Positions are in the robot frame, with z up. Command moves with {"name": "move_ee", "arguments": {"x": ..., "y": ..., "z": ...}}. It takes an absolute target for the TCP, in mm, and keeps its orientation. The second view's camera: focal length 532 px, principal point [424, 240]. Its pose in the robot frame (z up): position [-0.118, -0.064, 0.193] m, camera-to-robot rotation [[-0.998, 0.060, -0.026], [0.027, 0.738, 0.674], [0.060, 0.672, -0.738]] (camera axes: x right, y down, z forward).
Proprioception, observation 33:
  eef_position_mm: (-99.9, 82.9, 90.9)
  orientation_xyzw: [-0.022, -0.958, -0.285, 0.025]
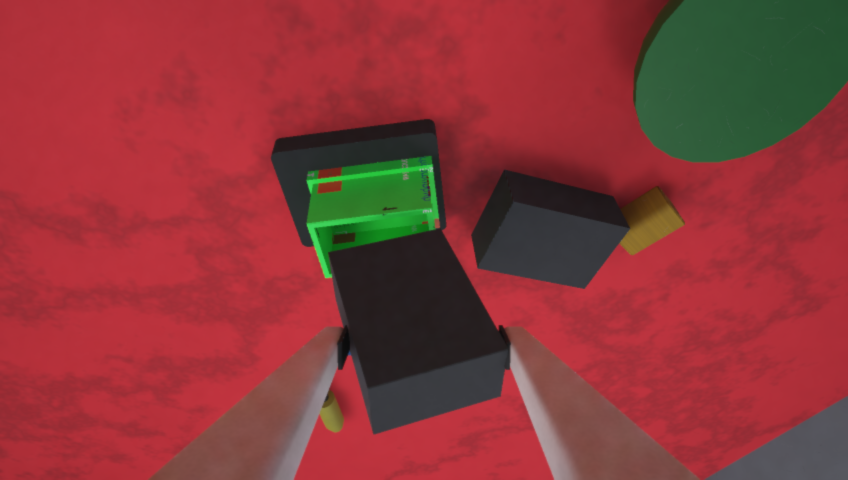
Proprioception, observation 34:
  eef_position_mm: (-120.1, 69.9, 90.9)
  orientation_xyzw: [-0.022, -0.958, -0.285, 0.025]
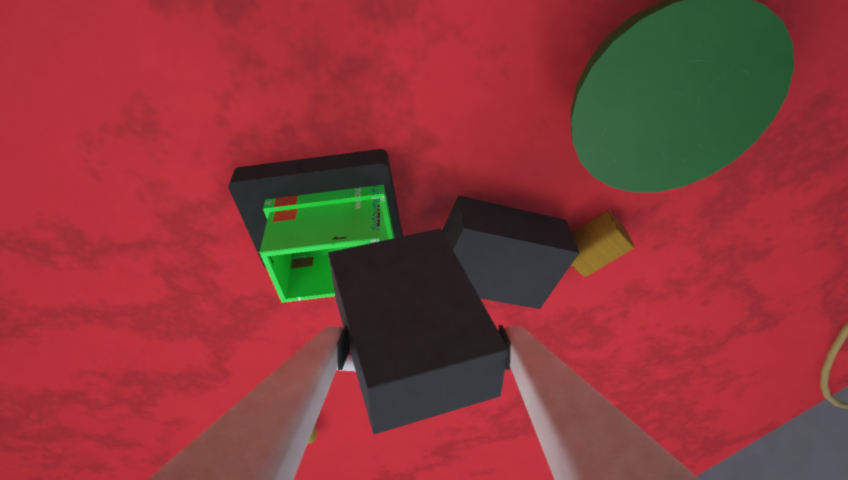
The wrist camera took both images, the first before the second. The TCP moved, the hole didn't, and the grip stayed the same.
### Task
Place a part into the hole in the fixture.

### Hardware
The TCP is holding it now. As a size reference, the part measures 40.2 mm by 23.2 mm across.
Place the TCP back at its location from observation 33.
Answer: {"name": "move_ee", "arguments": {"x": -99.9, "y": 82.9, "z": 90.9}}

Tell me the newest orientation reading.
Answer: [-0.022, -0.958, -0.285, 0.025]
